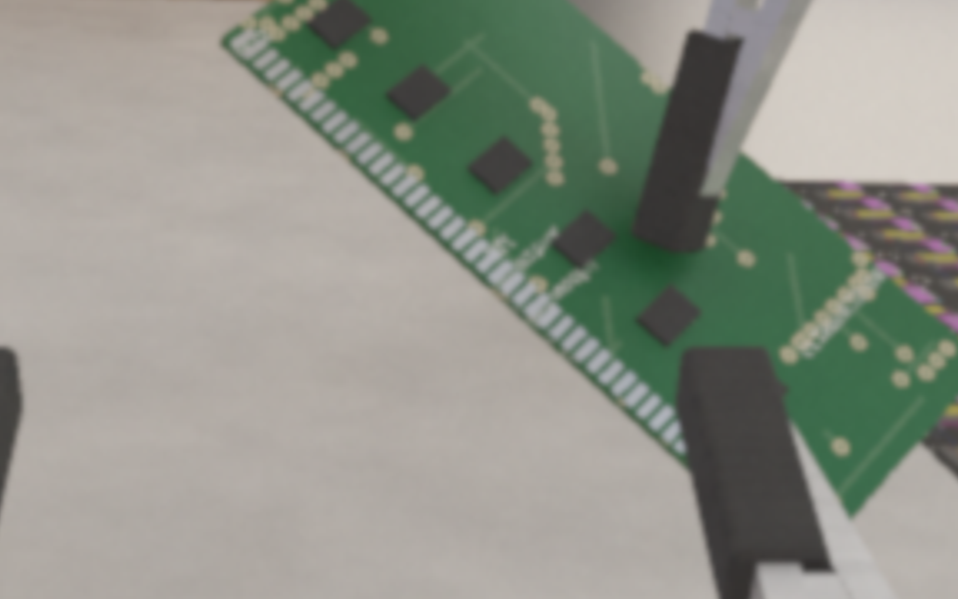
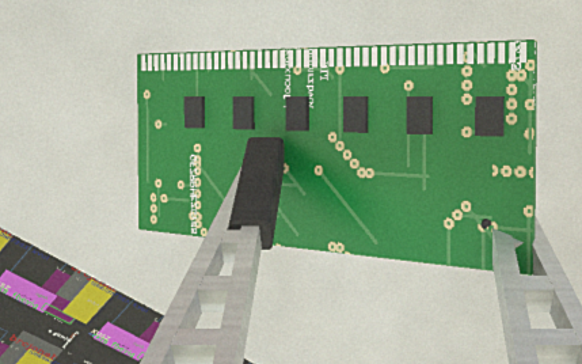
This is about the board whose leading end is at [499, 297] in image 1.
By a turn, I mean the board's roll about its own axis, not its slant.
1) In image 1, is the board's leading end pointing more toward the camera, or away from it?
Toward
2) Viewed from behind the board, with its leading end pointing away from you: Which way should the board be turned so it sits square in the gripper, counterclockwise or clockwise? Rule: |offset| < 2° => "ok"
Clockwise
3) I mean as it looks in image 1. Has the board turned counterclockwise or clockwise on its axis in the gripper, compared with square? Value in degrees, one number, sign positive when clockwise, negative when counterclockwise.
29
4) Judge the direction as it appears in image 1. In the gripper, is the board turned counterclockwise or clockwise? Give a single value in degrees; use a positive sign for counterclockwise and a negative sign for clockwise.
-29
